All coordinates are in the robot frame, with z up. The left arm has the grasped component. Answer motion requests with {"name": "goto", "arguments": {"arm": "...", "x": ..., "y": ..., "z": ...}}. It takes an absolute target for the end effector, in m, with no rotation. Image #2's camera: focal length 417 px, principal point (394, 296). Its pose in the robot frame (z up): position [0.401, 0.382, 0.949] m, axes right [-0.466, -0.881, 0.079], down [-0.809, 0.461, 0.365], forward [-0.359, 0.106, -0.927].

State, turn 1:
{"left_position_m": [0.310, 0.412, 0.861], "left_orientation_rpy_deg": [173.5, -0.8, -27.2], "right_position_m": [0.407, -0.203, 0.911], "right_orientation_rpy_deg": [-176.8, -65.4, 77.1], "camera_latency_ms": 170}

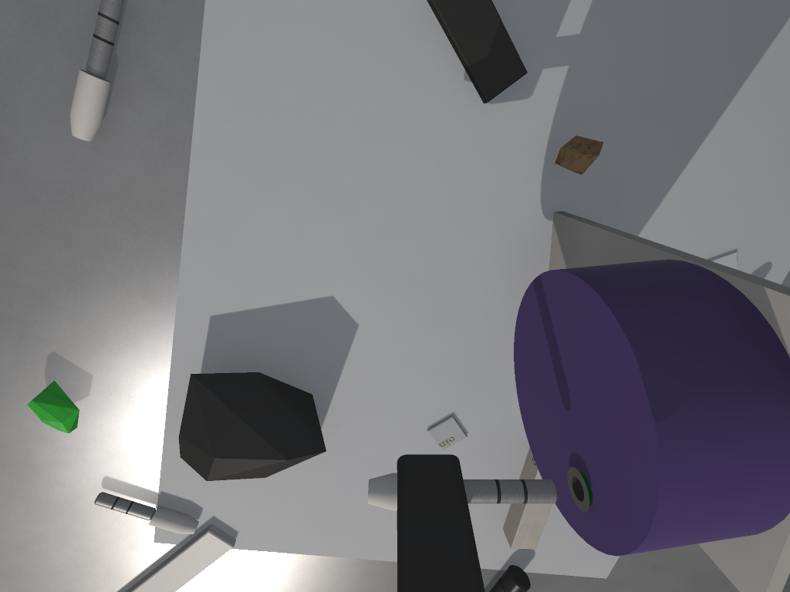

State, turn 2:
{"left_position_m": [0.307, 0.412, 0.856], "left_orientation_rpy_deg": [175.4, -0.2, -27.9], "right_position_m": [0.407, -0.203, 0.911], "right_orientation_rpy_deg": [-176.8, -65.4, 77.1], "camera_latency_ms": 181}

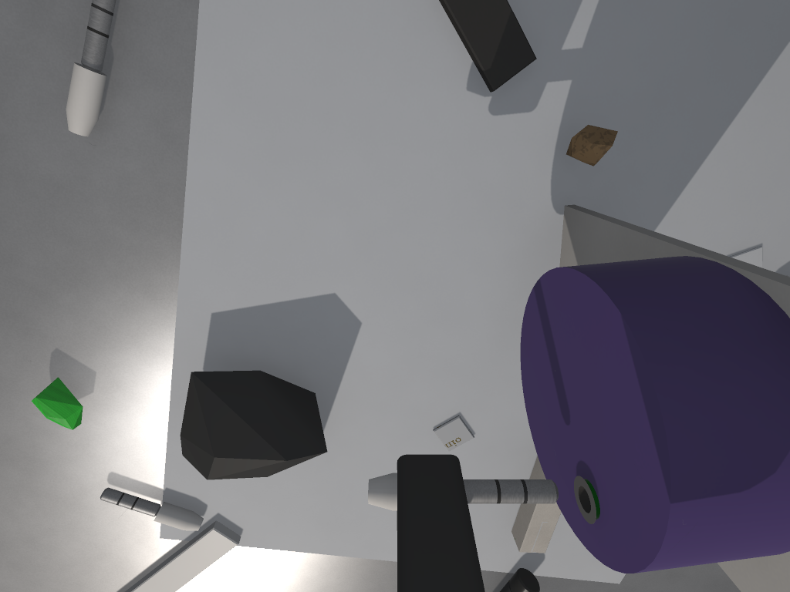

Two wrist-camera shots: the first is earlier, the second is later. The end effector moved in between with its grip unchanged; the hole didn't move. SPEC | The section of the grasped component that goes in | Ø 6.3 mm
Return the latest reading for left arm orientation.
[175.4, -0.2, -27.9]
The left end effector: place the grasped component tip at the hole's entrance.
{"name": "goto", "arguments": {"arm": "left", "x": 0.305, "y": 0.406, "z": 0.860}}
